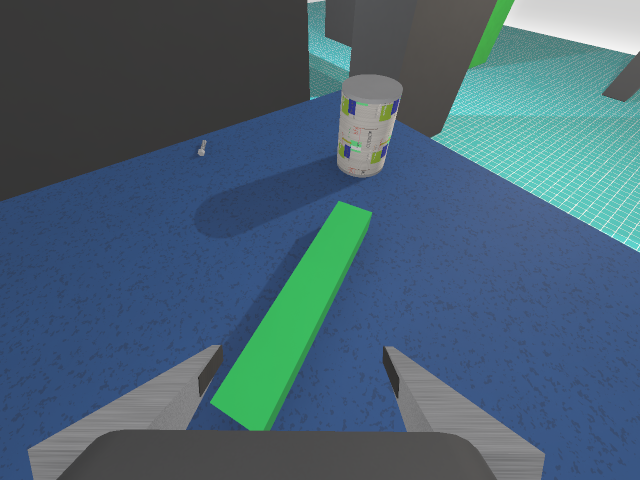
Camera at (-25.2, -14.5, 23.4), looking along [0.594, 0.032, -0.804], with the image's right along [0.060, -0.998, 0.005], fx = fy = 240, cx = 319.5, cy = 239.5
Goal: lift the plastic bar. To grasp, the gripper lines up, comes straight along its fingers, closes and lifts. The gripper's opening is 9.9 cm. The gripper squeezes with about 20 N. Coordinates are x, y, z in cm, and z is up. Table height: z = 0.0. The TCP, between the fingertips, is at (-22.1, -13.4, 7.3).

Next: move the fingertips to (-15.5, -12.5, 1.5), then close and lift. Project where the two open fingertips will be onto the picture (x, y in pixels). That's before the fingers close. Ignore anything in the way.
(253, 292) and (355, 293)

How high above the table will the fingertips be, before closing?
1.5 cm

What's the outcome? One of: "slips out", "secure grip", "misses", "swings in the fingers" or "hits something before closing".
secure grip

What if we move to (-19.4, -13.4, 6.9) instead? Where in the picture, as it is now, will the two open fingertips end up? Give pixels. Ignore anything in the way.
(237, 312) and (378, 313)

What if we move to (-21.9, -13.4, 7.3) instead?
(223, 350) and (382, 351)

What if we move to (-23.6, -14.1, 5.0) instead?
(238, 386) and (389, 387)

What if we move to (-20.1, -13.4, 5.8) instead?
(238, 327) and (375, 328)

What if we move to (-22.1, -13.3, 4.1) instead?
(236, 361) and (372, 363)

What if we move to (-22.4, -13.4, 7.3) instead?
(221, 358) and (383, 359)

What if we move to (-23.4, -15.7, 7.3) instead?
(255, 380) and (425, 382)
